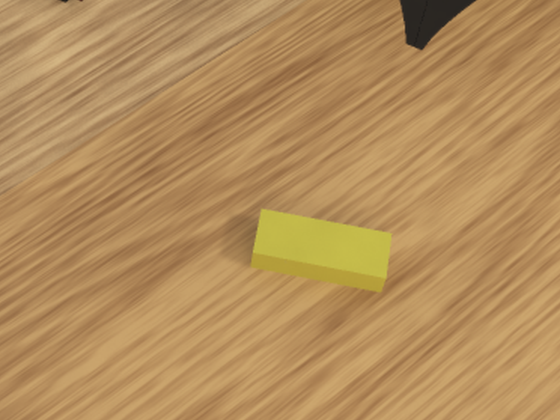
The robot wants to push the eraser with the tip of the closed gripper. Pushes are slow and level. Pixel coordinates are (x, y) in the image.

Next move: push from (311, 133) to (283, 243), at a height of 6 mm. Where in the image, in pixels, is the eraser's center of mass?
(320, 250)

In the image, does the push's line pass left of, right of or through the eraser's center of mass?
Left of it

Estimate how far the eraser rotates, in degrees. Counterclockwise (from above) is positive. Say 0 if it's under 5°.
27
